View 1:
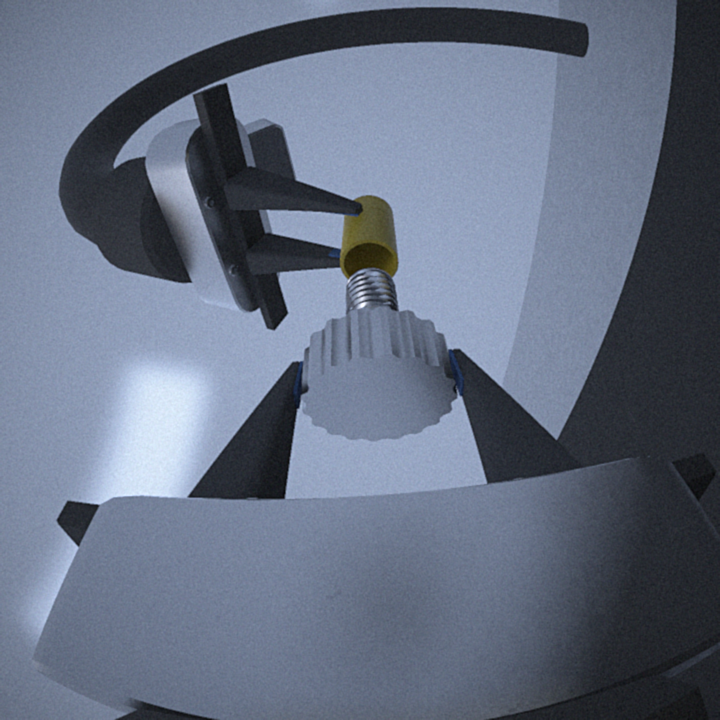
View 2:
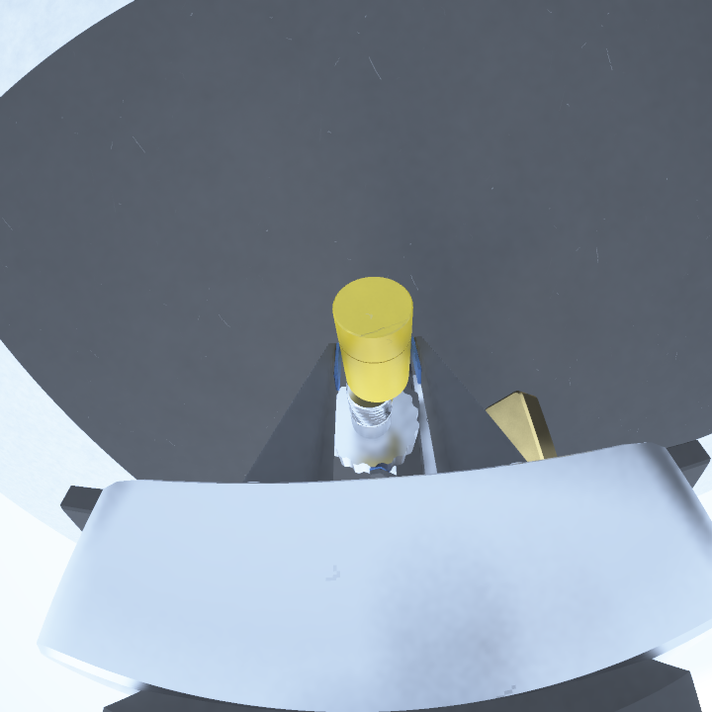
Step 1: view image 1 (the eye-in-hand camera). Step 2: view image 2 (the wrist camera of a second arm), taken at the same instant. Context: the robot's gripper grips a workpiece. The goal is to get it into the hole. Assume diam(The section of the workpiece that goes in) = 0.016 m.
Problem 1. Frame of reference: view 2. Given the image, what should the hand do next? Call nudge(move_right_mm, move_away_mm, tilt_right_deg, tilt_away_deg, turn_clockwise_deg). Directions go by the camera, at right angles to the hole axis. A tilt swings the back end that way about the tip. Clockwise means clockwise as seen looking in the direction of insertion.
nudge(2.9, -0.1, 1, -3, 0)
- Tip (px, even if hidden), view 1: (370, 286)
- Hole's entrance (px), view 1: (369, 264)
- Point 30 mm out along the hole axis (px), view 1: (369, 328)
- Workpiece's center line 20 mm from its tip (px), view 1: (374, 332)
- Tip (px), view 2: (369, 387)
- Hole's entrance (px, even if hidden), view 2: (377, 374)
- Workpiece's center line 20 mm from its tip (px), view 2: (370, 410)
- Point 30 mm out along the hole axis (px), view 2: (380, 414)
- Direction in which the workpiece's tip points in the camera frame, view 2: [-0.06, -0.50, -0.86]
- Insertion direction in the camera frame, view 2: [-0.08, -0.54, -0.84]
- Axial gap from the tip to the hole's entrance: 8.4 mm
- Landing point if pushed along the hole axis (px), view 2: (368, 374)
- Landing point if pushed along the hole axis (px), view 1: (370, 271)
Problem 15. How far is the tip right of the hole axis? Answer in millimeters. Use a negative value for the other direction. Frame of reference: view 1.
0.2
